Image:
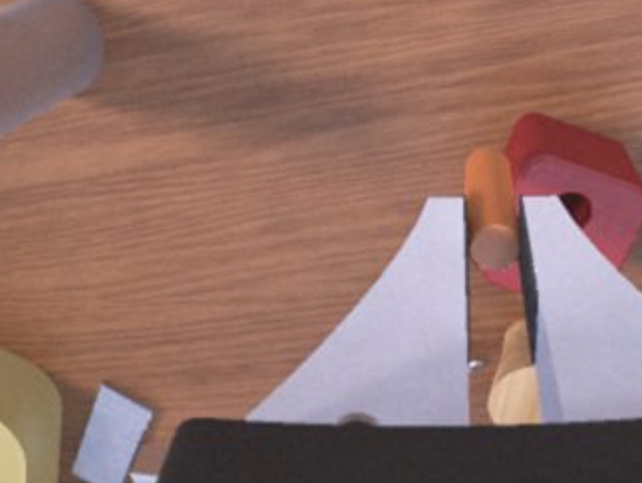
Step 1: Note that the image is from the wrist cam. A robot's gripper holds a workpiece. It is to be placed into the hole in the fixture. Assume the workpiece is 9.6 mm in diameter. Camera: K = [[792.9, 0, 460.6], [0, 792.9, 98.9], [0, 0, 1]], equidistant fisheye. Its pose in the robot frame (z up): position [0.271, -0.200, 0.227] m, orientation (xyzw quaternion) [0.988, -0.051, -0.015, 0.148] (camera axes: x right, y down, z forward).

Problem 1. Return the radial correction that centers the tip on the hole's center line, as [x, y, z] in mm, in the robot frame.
[17.9, -17.4, 0.0]
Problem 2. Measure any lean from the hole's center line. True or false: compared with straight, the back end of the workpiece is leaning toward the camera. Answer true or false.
false
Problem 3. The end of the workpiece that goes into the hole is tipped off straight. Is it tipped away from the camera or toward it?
toward
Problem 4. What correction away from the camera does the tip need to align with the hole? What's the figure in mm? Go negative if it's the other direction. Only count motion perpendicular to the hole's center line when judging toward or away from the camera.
19
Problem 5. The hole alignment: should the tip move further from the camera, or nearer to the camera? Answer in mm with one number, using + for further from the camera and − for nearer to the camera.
19
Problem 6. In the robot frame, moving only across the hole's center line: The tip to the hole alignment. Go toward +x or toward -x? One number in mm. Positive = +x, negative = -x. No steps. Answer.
18
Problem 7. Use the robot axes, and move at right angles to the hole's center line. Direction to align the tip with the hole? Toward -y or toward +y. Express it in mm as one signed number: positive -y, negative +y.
17
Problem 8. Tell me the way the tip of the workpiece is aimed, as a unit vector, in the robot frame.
[-0.02, 0.07, -1.00]
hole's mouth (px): (569, 213)
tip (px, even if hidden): (487, 167)
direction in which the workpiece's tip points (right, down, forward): [-0.01, -0.36, 0.93]
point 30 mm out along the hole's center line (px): (586, 277)
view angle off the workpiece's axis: 26 degrees
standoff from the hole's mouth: 10 mm
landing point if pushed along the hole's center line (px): (486, 151)
